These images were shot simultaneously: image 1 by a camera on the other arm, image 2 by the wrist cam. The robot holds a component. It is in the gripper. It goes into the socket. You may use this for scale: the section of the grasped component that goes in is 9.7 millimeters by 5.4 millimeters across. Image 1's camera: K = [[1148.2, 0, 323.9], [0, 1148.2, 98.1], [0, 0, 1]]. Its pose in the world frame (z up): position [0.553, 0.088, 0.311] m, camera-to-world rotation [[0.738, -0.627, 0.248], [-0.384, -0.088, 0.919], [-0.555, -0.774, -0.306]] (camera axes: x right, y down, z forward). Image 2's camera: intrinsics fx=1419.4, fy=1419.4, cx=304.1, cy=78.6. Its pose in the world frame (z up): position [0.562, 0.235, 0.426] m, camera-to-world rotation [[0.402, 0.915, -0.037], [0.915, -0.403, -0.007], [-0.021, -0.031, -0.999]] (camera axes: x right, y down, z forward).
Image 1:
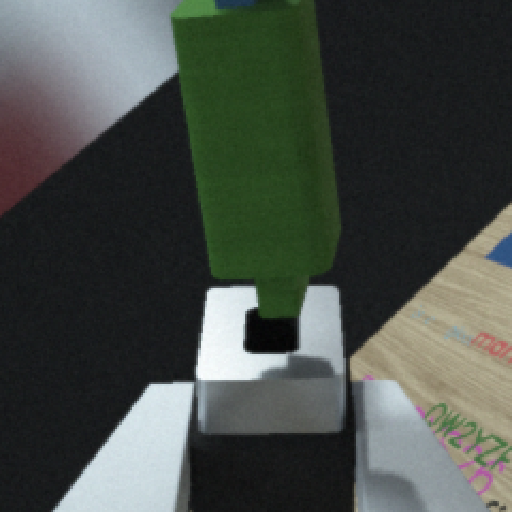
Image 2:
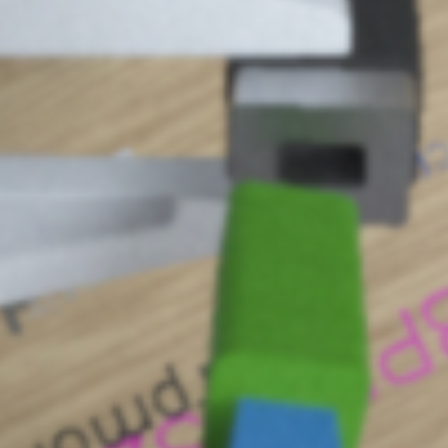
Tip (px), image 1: (285, 299)
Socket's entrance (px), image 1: (272, 329)
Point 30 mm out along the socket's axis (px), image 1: (268, 124)
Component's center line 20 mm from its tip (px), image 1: (265, 157)
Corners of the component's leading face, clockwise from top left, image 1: (272, 283), (309, 281), (299, 316), (260, 318)
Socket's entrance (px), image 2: (321, 166)
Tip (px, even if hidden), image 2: (286, 211)
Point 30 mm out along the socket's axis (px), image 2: (315, 324)
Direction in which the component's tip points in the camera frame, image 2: [-0.01, -0.43, 0.90]
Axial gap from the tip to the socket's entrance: 7 mm
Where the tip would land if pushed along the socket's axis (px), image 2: (288, 177)
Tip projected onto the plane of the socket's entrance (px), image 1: (286, 346)

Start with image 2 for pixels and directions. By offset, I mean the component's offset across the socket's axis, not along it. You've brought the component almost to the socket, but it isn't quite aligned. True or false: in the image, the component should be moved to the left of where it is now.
False

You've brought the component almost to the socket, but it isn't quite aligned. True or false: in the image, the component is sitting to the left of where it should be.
True

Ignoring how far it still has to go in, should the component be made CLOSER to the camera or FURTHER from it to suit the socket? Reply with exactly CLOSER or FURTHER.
CLOSER

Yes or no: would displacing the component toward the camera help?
Yes

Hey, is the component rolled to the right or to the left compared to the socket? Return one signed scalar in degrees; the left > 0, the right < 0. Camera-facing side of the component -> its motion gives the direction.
-9

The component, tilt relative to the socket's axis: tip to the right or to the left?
Left

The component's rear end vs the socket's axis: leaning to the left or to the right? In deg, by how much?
2° right

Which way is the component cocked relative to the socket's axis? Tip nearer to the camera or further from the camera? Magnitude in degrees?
7° further

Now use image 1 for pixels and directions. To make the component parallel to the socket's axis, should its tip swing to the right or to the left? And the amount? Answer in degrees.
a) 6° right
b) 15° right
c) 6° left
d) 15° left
c

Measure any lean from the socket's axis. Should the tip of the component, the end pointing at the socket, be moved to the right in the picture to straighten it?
No
